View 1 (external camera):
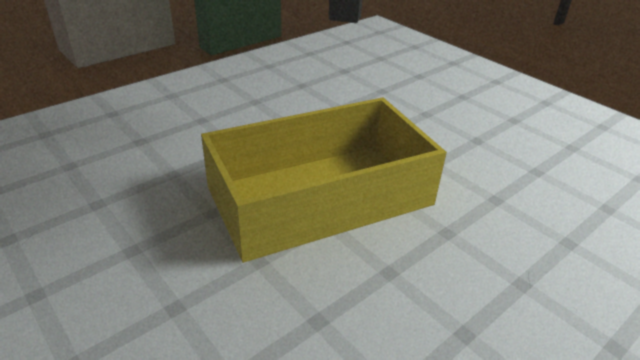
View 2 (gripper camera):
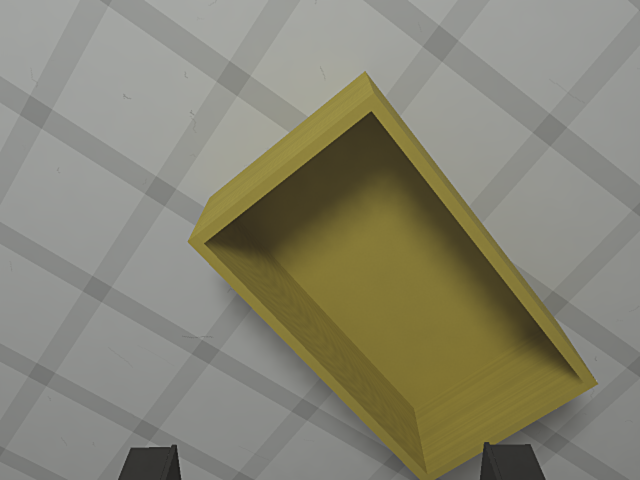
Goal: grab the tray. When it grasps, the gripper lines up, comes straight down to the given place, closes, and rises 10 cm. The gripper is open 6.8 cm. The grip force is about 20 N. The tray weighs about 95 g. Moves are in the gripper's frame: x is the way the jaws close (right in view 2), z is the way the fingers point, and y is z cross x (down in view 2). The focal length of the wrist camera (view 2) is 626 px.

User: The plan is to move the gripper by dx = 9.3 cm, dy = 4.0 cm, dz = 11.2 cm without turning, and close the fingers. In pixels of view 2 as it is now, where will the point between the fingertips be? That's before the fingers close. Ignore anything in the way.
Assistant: (554, 344)

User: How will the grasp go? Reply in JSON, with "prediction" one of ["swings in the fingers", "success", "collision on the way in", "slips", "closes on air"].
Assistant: {"prediction": "success"}

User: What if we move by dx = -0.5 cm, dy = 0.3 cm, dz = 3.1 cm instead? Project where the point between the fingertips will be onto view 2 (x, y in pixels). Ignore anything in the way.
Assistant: (312, 395)

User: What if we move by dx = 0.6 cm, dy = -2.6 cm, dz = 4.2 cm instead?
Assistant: (350, 283)

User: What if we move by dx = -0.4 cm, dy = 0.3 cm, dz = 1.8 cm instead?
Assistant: (314, 426)

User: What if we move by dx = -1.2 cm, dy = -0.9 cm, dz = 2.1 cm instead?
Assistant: (282, 381)
